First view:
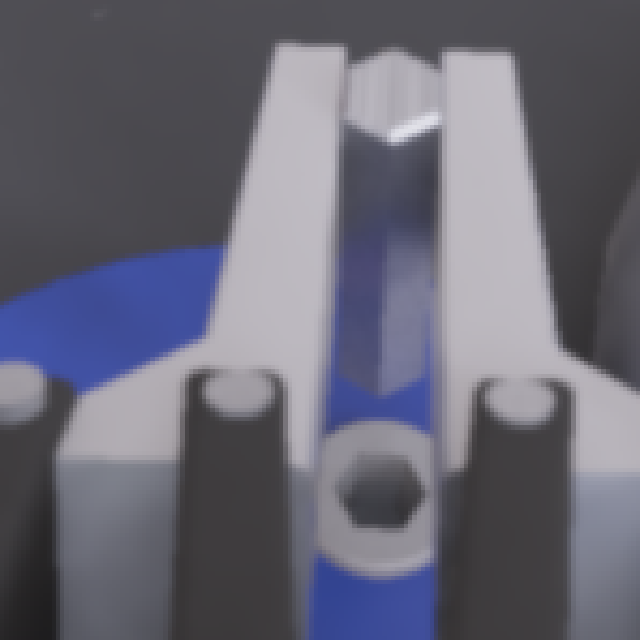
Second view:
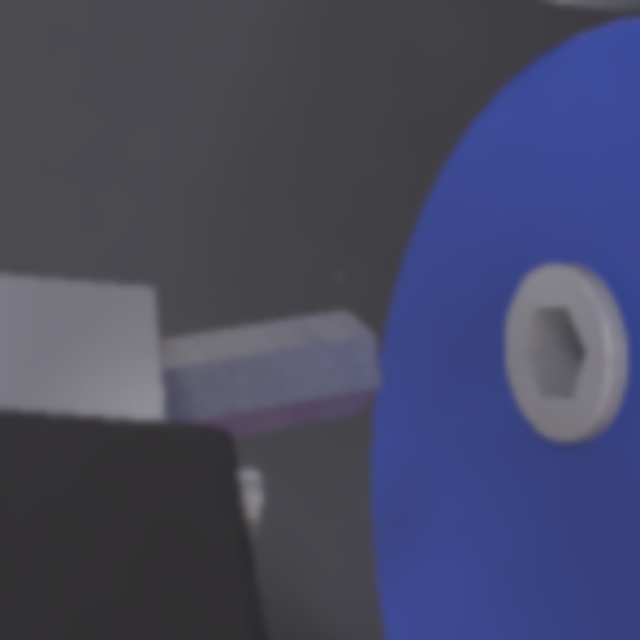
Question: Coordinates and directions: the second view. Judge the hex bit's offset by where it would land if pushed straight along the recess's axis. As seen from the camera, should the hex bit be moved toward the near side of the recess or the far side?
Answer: near

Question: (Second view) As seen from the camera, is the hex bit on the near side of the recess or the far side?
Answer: far

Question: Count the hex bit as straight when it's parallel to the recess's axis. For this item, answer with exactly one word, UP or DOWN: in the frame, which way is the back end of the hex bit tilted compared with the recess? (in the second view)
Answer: DOWN

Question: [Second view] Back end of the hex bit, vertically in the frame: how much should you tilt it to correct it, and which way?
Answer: 5°, up
